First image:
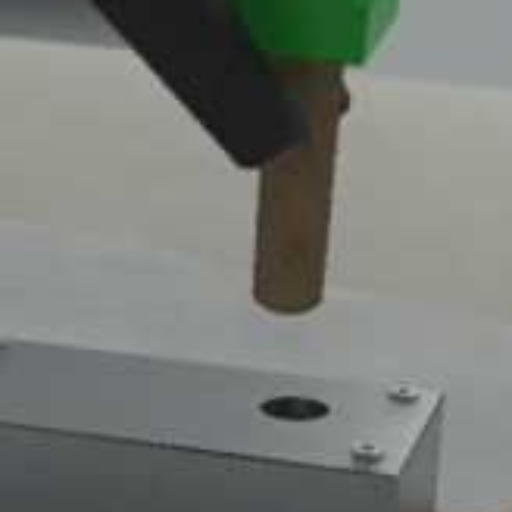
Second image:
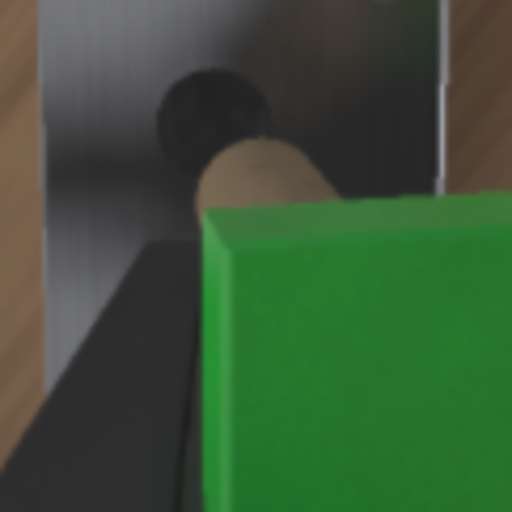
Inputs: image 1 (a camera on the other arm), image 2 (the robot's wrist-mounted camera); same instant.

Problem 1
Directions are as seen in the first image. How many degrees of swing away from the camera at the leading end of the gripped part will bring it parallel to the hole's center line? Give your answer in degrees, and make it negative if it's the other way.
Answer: -15
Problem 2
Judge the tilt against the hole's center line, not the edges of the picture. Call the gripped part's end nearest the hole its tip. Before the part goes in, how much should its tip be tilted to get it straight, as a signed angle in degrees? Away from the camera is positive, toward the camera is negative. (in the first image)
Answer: -15°
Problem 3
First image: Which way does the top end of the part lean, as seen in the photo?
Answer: Right
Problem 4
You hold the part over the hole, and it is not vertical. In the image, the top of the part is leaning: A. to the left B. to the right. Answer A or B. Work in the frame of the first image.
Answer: B
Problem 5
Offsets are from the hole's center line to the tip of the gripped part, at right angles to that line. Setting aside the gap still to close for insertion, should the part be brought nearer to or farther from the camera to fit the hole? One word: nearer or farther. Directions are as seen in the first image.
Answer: farther
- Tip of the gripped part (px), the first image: (287, 298)
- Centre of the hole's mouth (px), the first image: (294, 408)
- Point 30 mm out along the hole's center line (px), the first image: (303, 204)
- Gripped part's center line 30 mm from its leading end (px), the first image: (303, 91)
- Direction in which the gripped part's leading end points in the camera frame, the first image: [-0.09, 0.79, 0.61]
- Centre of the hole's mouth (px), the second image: (214, 124)
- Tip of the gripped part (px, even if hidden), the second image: (258, 198)
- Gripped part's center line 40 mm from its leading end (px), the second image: (370, 367)
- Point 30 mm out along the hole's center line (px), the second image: (168, 249)
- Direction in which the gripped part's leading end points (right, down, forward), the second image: [-0.24, -0.08, 0.97]
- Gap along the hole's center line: 18 mm
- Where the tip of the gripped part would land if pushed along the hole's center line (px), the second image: (275, 129)
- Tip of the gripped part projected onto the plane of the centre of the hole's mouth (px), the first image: (282, 420)
